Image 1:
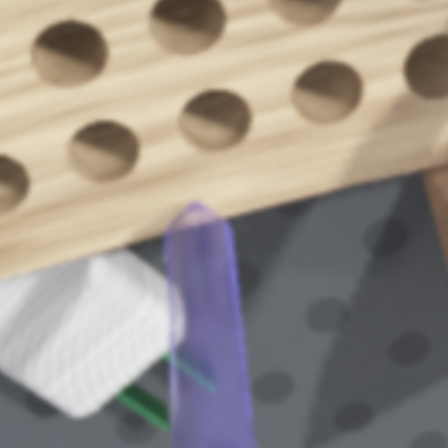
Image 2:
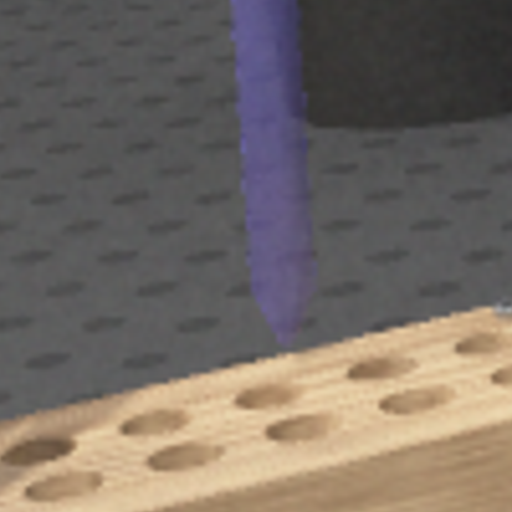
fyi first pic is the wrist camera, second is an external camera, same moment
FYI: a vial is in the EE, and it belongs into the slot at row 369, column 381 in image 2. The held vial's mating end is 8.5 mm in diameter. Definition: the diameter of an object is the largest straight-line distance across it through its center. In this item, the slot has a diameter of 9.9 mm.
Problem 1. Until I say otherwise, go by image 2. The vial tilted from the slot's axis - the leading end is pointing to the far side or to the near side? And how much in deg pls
1° to the far side
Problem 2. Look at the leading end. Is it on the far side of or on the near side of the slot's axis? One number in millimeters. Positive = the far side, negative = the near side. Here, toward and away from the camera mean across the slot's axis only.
+7.7
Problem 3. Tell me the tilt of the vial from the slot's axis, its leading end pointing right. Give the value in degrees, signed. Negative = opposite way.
-6
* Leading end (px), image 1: [196, 207]
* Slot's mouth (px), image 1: [103, 151]
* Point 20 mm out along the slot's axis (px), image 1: [116, 233]
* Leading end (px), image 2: [286, 342]
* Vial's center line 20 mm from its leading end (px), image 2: [277, 199]
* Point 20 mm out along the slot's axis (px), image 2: [359, 226]
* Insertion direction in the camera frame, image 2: [0.10, 0.94, 0.33]
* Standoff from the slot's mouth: 3.4 mm
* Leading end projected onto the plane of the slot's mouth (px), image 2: [290, 365]
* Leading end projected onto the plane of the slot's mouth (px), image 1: [192, 194]
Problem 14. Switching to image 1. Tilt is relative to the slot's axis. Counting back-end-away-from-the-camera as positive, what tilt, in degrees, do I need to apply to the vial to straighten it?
2 degrees
